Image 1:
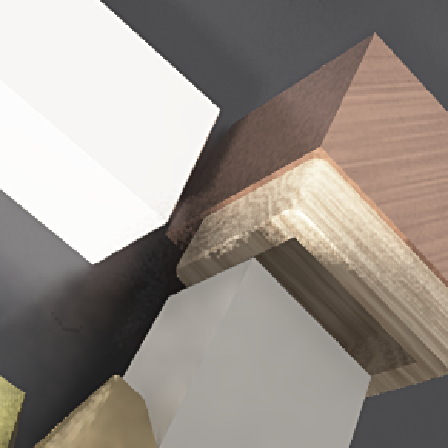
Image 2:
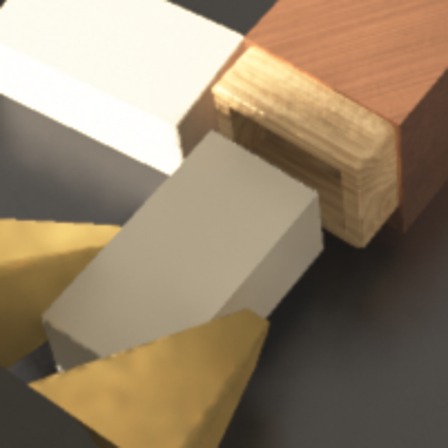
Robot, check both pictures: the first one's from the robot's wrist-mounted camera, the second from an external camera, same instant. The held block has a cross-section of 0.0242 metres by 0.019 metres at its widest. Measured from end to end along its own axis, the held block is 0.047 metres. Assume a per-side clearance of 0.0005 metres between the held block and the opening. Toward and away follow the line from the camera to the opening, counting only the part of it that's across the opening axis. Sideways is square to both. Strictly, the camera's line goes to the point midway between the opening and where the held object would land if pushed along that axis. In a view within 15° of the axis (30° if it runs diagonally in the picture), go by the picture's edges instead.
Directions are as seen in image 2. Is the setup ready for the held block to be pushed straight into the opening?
Not yet. Shift the held block 4.8 mm toward the camera. Then guide it straight in.
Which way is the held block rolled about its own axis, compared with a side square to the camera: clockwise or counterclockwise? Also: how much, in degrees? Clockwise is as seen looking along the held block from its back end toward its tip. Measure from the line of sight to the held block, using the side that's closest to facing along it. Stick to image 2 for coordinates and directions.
Counterclockwise, 24 deg
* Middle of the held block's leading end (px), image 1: (267, 333)
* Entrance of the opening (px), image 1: (305, 319)
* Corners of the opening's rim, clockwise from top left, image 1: (202, 280), (294, 236), (416, 361), (315, 392)
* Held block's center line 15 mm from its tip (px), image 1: (229, 420)
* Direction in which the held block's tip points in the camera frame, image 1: [0.40, -0.55, 0.73]
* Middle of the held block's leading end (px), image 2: (268, 188)
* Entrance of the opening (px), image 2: (288, 169)
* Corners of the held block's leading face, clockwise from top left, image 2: (212, 128), (319, 191), (324, 247), (221, 185)
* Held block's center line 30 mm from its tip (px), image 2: (164, 308)
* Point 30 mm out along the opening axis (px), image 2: (183, 289)
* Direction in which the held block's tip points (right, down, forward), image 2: [0.56, -0.63, 0.54]
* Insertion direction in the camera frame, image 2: [0.56, -0.63, 0.54]
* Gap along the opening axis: 3.2 mm
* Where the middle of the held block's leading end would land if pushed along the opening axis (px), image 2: (279, 176)
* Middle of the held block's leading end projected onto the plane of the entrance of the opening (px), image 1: (274, 317)
